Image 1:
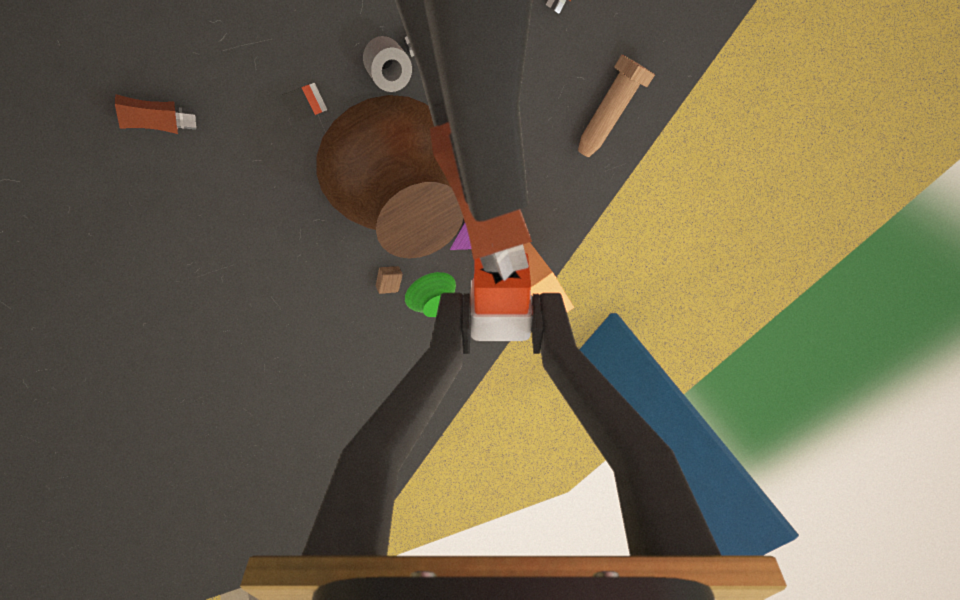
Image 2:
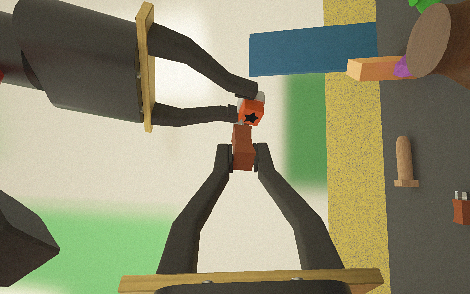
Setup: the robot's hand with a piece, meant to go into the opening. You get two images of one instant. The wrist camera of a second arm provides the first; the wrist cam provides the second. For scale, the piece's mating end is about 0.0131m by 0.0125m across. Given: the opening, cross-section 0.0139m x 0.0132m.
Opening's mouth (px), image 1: [502, 269]
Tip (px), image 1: [507, 264]
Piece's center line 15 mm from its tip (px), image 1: [494, 223]
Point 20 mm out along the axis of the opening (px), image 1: [504, 217]
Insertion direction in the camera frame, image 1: [0.00, 0.68, 0.73]
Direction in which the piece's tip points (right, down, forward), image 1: [0.26, 0.65, 0.72]
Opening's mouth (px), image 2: [251, 117]
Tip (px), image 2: [240, 125]
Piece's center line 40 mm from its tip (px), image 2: [243, 159]
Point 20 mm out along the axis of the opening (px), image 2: [251, 137]
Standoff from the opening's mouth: 9.8 mm
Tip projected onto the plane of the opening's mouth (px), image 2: [240, 116]
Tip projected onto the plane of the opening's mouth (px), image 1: [506, 288]
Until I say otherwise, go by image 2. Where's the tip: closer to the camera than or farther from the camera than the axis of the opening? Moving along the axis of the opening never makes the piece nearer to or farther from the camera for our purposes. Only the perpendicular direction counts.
Closer
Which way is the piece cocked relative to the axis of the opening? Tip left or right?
Left
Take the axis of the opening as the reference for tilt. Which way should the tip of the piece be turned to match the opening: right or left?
Right
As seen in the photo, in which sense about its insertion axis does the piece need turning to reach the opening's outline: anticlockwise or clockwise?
clockwise
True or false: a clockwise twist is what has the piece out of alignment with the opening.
False
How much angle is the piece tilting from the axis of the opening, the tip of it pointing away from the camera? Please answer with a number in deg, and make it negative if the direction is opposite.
15
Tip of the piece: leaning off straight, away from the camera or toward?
Away
